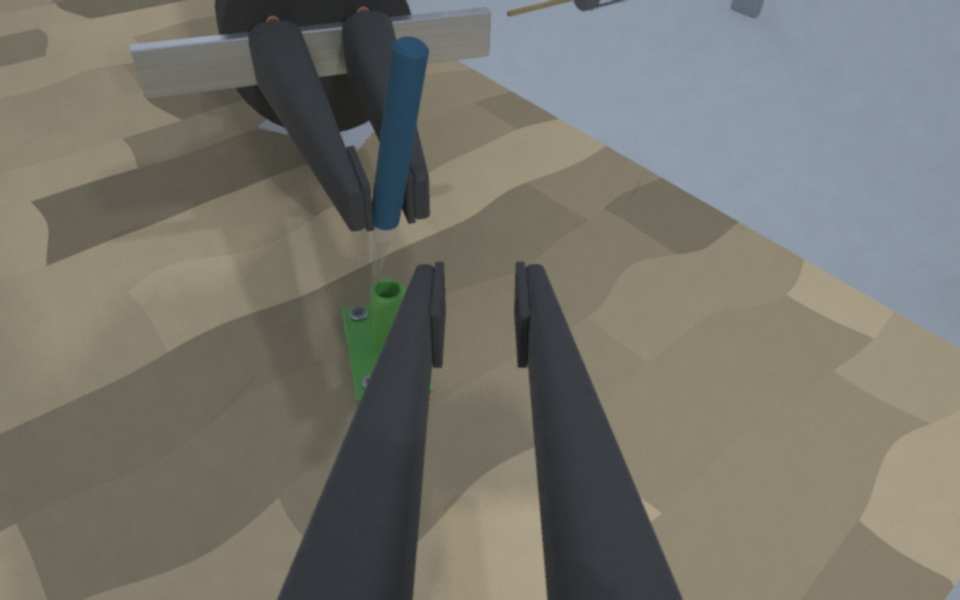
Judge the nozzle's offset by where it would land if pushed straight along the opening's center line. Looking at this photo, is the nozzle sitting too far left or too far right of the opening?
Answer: It's sitting too far left.
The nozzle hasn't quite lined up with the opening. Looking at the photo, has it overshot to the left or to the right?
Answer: It has overshot to the left.
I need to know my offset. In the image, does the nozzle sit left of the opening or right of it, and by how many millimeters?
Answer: Left of it, 3.5 mm
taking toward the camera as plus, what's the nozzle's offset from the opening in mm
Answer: +0.9 mm
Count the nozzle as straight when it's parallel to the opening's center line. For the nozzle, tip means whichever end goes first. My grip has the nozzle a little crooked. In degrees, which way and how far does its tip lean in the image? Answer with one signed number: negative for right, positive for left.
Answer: 8.1°
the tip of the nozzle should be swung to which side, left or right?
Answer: right
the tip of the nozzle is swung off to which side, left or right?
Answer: left
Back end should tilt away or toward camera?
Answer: away
